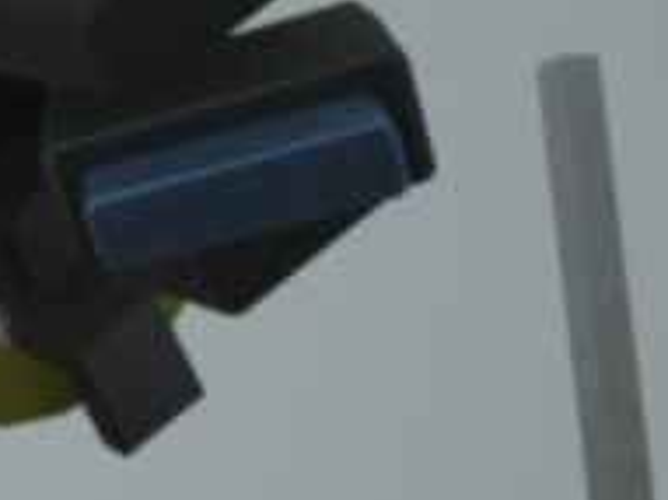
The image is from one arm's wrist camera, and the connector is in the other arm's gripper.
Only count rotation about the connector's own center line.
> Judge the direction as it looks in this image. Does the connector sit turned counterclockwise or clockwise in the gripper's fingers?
Clockwise
